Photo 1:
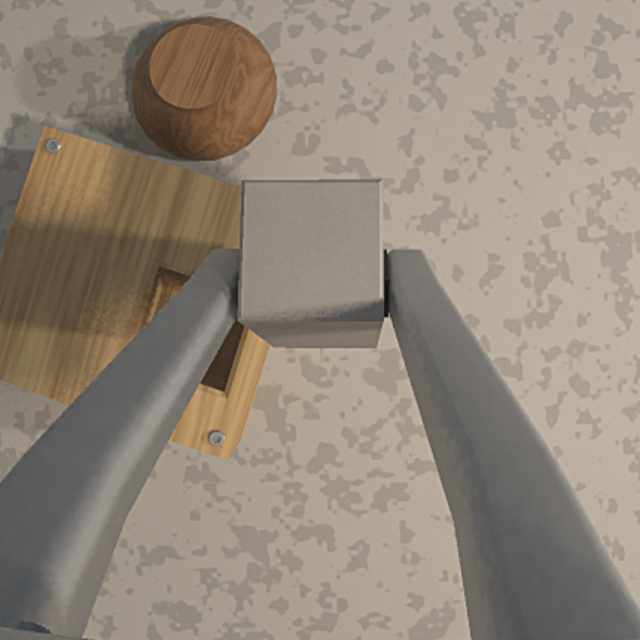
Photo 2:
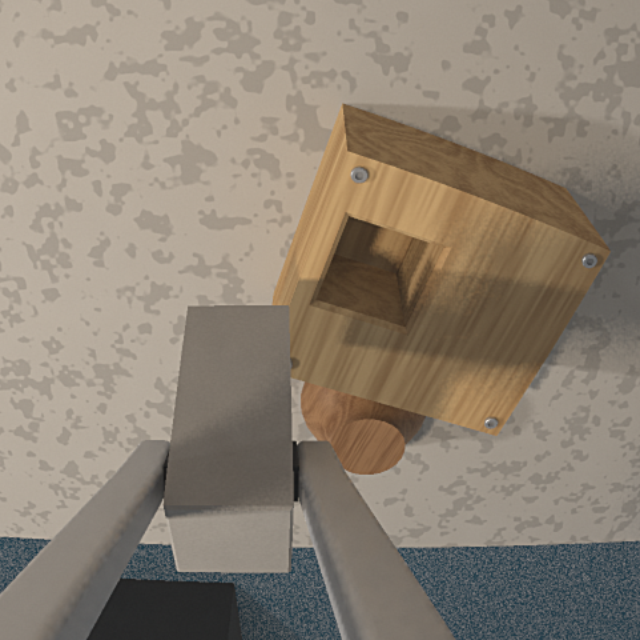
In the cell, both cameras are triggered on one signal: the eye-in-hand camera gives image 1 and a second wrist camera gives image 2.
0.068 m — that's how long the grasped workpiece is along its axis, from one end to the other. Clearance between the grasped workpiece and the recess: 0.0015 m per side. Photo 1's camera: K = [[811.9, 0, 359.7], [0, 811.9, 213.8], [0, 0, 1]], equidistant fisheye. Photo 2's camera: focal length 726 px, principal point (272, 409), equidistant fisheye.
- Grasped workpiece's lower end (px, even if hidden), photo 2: (239, 341)
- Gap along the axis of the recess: 23.6 mm
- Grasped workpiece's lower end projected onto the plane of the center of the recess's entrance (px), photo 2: (246, 299)
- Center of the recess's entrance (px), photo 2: (379, 276)
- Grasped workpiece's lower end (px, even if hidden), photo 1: (325, 297)
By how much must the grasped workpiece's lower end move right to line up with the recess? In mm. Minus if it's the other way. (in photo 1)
-40.8
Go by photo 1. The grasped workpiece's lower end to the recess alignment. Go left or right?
Left
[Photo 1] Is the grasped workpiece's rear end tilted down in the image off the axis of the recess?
No
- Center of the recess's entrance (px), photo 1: (190, 329)
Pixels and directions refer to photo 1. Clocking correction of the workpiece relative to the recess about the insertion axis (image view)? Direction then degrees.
CW 17 deg
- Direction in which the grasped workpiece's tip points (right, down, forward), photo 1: [0.00, 0.24, 0.97]
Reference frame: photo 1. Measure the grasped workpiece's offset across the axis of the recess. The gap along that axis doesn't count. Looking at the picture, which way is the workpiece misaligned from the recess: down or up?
Up
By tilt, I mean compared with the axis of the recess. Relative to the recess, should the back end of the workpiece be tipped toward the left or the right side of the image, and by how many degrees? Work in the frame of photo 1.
Toward the right side, 3 degrees
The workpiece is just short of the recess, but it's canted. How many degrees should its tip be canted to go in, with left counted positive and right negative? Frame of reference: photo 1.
+3°
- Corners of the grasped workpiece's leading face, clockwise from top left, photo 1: (278, 250), (373, 250), (373, 345), (276, 345)
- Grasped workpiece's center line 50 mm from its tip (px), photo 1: (315, 265)
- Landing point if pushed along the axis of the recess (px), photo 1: (324, 298)
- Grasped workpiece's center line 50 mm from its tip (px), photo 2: (233, 480)
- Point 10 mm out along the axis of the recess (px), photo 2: (381, 293)
